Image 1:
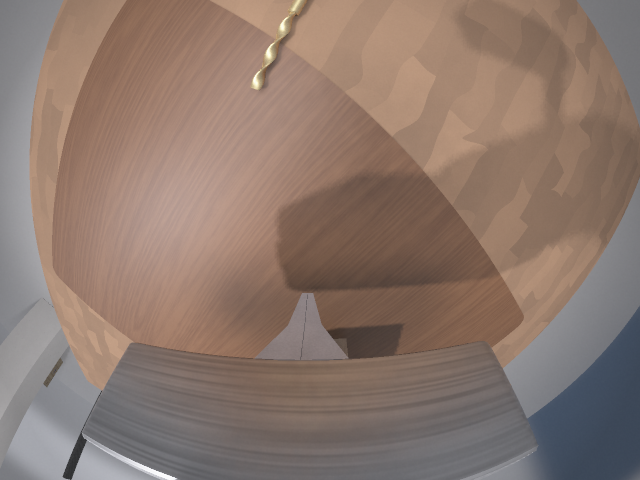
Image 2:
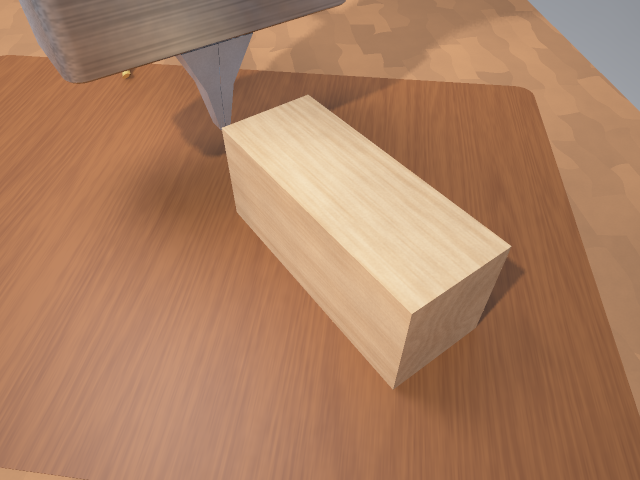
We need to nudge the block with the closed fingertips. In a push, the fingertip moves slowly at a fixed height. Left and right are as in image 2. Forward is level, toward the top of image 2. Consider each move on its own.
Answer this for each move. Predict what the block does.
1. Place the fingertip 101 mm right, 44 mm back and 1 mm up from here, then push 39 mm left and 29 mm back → It slides, and turns counterclockwise by about 5° (seen from above).
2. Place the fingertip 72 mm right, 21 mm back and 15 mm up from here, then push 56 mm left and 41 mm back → It slides, and turns counterclockwise by about 40° (seen from above).
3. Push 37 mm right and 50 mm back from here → It slides along with almost no turn.
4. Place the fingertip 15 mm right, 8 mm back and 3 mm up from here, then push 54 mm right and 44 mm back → It slides, and turns clockwise by about 15° (seen from above).
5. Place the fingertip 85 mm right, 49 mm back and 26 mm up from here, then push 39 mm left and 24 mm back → It slides, and turns counterclockwise by about 25° (seen from above).
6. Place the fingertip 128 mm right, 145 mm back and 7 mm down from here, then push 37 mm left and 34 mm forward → It slides along with almost no turn.
